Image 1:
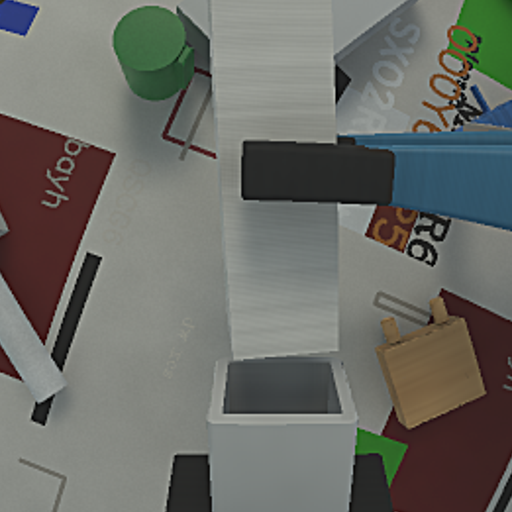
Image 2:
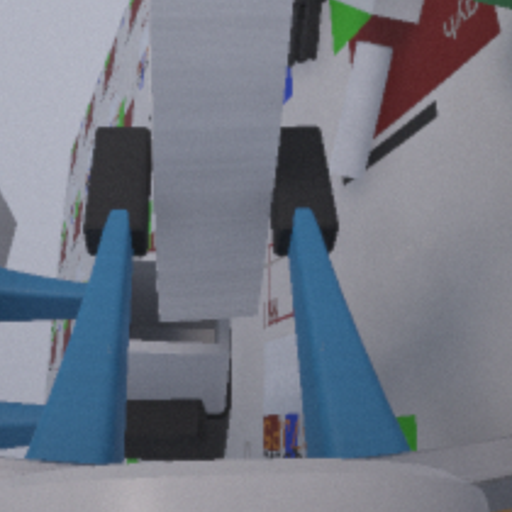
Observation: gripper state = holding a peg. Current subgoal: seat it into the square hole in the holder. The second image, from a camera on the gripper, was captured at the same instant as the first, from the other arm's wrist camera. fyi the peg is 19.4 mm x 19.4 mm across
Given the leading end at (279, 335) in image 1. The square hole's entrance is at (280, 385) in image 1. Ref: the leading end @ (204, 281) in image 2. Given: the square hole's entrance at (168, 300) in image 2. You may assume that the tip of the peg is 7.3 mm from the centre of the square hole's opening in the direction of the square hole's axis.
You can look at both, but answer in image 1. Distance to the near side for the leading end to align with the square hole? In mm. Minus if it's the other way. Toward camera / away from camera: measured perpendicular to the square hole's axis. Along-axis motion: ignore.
7.5

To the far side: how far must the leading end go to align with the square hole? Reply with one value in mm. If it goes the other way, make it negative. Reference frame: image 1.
-7.5
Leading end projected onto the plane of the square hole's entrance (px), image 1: (278, 368)

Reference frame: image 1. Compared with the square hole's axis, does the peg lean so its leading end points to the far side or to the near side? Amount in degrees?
0 degrees
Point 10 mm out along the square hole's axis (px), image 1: (281, 337)

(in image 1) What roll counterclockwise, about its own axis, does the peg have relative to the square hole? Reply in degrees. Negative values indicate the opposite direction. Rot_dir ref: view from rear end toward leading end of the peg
6

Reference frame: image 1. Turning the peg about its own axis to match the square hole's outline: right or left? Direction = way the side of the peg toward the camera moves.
Left
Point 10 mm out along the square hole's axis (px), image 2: (167, 274)
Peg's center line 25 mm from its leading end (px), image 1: (274, 209)
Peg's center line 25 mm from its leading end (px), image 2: (207, 200)

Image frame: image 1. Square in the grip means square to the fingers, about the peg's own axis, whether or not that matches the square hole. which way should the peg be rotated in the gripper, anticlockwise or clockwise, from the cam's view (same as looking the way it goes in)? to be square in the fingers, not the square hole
clockwise

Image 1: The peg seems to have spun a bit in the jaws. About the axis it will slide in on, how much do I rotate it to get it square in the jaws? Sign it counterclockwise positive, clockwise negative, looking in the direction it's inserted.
-4°
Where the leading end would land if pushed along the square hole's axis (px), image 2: (203, 300)
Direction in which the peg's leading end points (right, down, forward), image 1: [0.05, 0.92, 0.39]
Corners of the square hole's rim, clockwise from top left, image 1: (228, 362), (330, 361), (342, 413), (222, 414)

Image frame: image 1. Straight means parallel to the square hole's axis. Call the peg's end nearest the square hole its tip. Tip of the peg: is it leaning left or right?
Right.

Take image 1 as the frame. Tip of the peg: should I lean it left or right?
Left.
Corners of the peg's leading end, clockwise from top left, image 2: (155, 249), (245, 244), (257, 315), (159, 322)
